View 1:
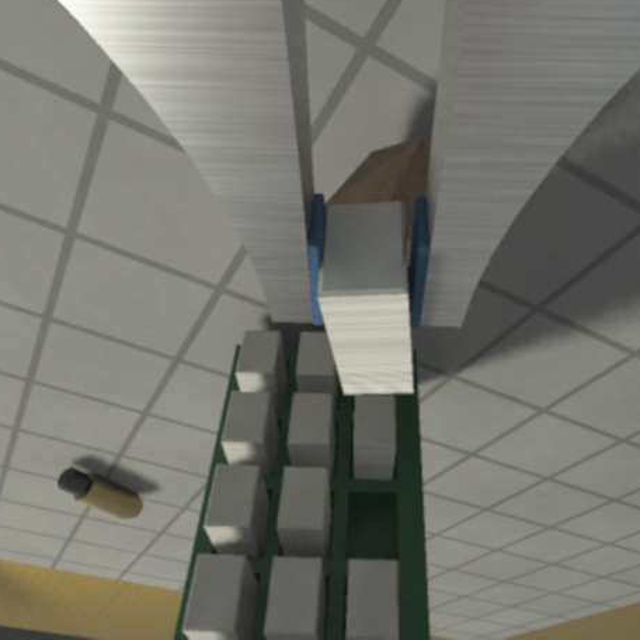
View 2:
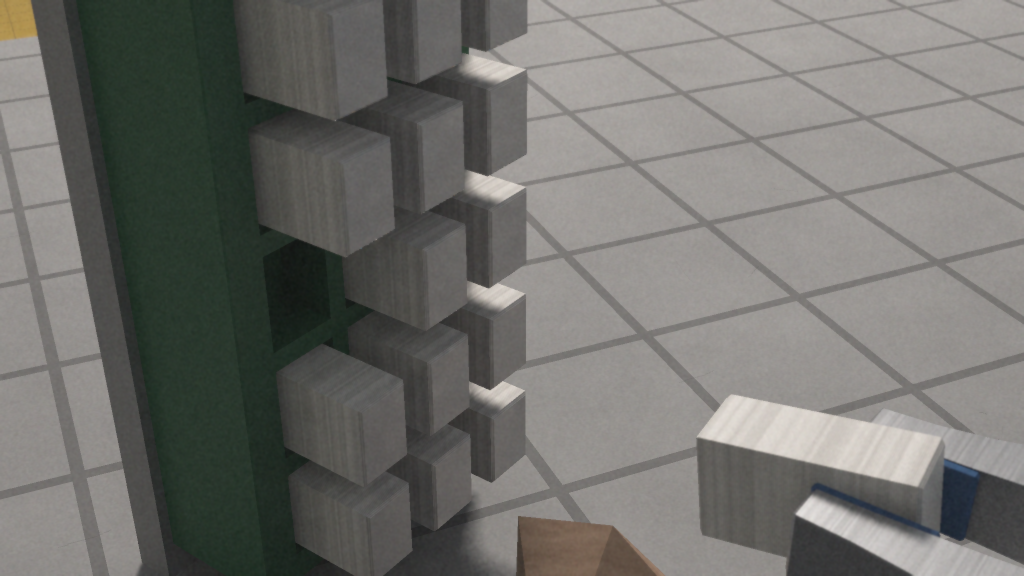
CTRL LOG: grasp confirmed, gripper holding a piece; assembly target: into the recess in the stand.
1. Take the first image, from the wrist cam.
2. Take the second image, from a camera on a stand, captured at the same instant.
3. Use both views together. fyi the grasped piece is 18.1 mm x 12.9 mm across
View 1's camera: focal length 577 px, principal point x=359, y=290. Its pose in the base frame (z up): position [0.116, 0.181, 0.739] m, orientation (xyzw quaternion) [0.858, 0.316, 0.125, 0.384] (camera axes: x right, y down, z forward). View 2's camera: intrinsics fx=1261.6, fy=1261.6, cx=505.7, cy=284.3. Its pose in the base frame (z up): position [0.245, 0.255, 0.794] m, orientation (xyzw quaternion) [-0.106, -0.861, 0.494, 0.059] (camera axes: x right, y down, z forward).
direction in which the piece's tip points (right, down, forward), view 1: [0.10, 0.58, 0.81]
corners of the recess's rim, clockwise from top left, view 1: x=348, y=491, x=397, y=492, x=398, y=561, x=345, y=559
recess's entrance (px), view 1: x=372, y=525
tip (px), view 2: x=713, y=463
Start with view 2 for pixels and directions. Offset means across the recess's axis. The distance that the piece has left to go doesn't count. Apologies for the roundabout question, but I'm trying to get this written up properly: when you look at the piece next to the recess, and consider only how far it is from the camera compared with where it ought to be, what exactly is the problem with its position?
It's too far from the camera
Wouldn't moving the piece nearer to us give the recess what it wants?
Yes
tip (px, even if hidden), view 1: x=379, y=352
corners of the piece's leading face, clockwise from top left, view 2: x=726, y=398, x=728, y=487, x=700, y=528, x=696, y=437
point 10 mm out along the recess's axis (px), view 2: x=336, y=305
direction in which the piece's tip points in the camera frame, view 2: [-0.85, -0.15, 0.50]
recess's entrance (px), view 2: x=298, y=289
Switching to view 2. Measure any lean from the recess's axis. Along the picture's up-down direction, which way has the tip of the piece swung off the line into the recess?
Downward
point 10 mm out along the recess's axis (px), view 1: x=373, y=512
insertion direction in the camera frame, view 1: [-0.01, 0.67, 0.74]
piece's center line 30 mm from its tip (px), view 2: x=908, y=509
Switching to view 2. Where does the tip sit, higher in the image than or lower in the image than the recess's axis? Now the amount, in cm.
0.0 cm
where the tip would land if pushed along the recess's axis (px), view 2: x=301, y=290
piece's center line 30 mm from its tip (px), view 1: x=365, y=257
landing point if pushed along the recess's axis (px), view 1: x=369, y=522
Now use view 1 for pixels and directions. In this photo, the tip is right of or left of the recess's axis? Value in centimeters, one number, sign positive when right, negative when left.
-0.1
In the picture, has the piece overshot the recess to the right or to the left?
It has overshot to the left.
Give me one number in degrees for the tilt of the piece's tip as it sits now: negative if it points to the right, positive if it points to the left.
-6°
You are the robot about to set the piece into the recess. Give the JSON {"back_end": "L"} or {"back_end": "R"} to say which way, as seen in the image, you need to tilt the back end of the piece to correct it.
{"back_end": "R"}
